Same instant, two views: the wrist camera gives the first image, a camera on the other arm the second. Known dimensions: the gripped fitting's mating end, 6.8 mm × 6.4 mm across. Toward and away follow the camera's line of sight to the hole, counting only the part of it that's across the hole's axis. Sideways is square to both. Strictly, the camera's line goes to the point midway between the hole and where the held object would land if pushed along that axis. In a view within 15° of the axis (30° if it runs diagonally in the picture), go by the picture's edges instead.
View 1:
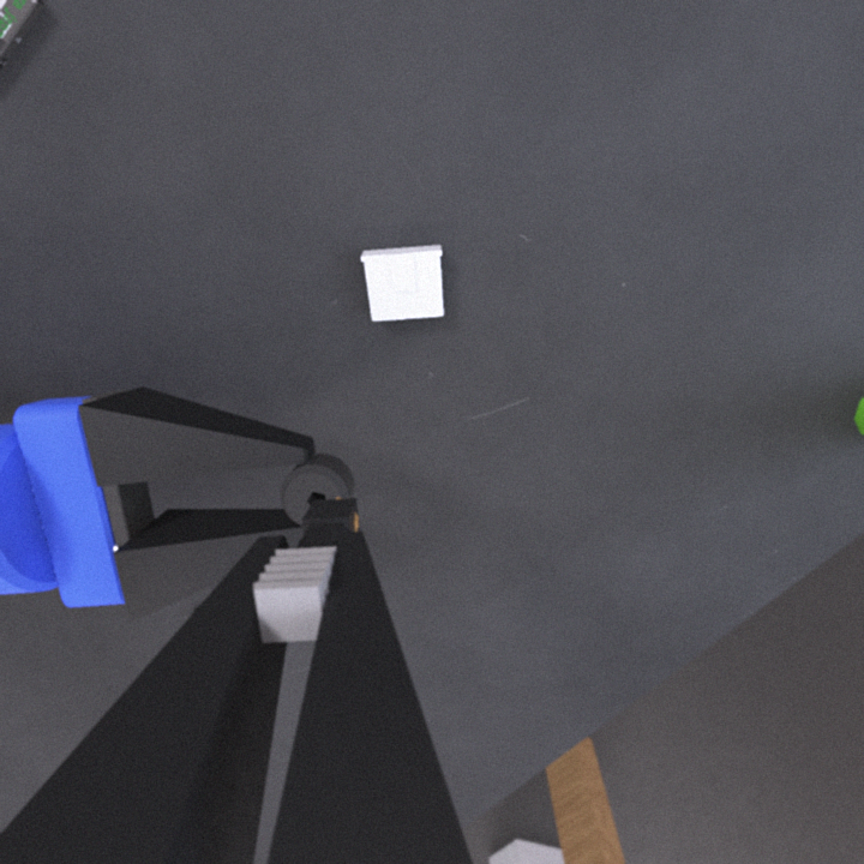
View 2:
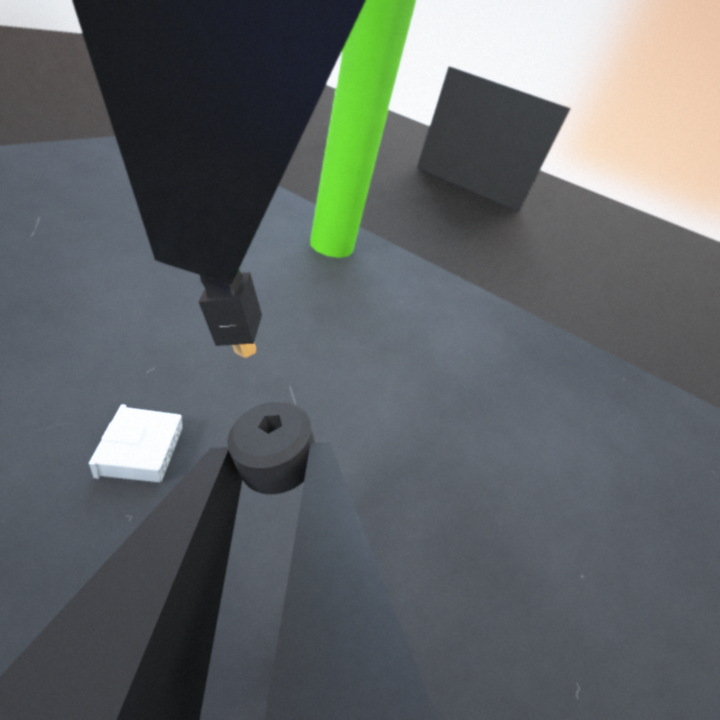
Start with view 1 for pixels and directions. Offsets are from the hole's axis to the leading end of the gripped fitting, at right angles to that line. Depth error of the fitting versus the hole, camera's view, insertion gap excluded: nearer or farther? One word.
nearer

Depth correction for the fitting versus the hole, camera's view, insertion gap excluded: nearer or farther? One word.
farther

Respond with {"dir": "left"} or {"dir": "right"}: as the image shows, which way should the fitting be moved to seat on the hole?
{"dir": "left"}

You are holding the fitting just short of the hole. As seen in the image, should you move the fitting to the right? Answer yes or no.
No
